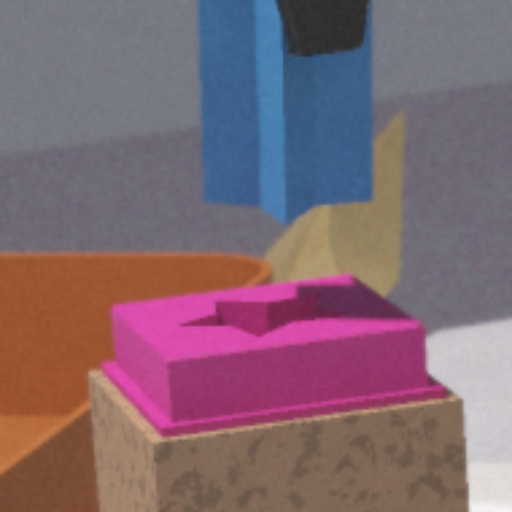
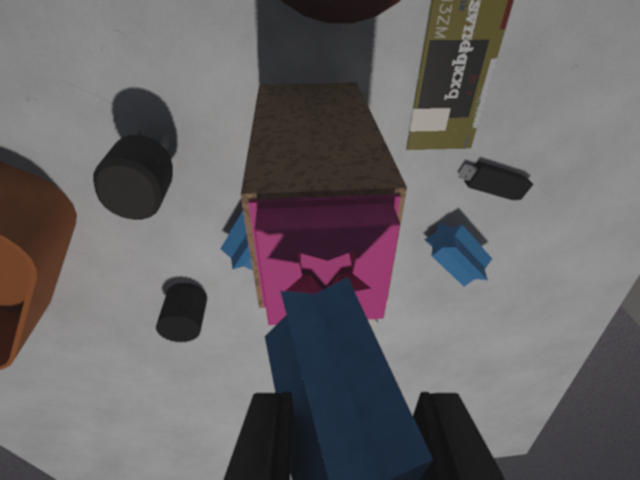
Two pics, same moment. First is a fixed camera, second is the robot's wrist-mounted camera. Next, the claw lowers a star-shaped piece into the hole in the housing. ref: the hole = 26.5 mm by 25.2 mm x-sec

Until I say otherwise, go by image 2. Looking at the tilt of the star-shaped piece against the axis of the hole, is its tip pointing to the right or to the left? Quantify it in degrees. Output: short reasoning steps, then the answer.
Tip at [315, 314]
30 mm back along its center line: [357, 441]
If it were straight, that would be at [325, 447]
The difference has a component of 32.4 px to the right
At about 5.57 px/mm, that's 32.4 / 5.57 = 5.8 mm
Its back end leans asin(5.8 / 30) = 11° that way, so its tip points to the left
So: 11° left
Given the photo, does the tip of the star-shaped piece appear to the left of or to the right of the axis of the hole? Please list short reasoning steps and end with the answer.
Tip at [315, 314], hole at [327, 280]
Gap along the axis ≈ 17.3 mm
Pushed straight in, it lands at [311, 264]
Its miss has a component of 14.6 px to the left
Scale that way ≈ 3.55 px/mm
Offset = 14.6 / 3.55 = 4.1 mm
So: left
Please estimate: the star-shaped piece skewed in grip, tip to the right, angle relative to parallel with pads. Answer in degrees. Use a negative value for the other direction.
-15
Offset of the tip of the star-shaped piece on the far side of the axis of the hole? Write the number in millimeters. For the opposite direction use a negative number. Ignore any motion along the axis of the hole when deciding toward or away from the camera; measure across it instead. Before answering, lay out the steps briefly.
Image 2: tip at [315, 314], hole at [327, 280]
Image 1: tip at [289, 190], hole at [263, 314]
Let g be the gap along the axis, d the offset away from image 2's camera, and s the offset to the right in image 2
s ≈ -4.1 mm
In image 2 it looks 7.7 mm out along the axis: 0.72 g + 0.69 d + 0.02 s = 7.7
In image 1 it looks 18.2 mm out along the axis: 0.97 g - 0.07 d - 0.23 s = 18.2
Solving: g = 17.3 mm, d = -6.8 mm
So: -6.8
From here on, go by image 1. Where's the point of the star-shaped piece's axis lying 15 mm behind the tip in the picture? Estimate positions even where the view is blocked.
[287, 97]
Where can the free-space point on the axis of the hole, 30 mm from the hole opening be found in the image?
[248, 118]
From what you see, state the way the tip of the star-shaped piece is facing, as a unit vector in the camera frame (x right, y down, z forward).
[0.05, 0.90, 0.44]
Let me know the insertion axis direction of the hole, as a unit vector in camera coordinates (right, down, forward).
[0.09, 0.96, 0.26]
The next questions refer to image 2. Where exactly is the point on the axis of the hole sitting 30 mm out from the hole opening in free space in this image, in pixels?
[339, 376]
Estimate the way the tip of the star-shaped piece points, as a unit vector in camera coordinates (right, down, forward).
[-0.27, -0.62, 0.74]
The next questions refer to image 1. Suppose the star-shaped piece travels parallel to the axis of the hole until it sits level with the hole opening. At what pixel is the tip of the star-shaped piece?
[297, 302]
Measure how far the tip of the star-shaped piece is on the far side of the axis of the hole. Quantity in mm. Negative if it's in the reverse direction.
+6.1
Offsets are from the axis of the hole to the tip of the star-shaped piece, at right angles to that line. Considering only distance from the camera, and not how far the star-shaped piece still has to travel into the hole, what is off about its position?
It is too far from the camera
